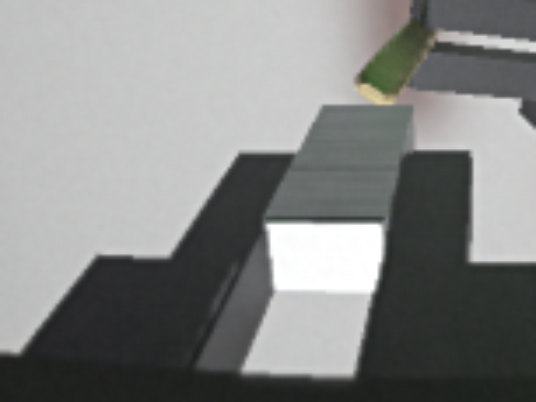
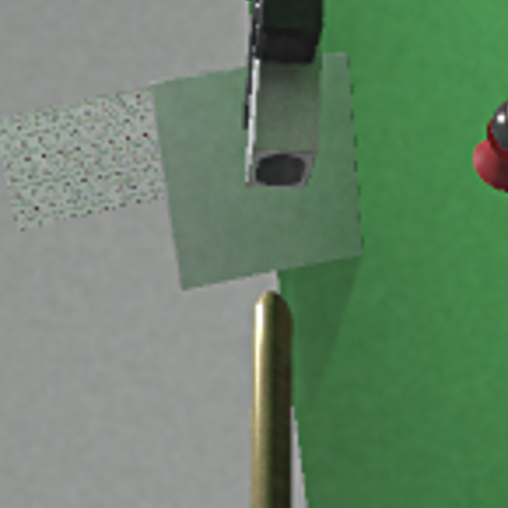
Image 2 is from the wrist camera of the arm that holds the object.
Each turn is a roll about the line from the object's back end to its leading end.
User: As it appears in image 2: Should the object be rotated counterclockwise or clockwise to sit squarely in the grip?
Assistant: clockwise
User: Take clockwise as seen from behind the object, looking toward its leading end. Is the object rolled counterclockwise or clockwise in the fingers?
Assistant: counterclockwise
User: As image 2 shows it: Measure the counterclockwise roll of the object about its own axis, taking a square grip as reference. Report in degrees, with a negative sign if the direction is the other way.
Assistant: +19
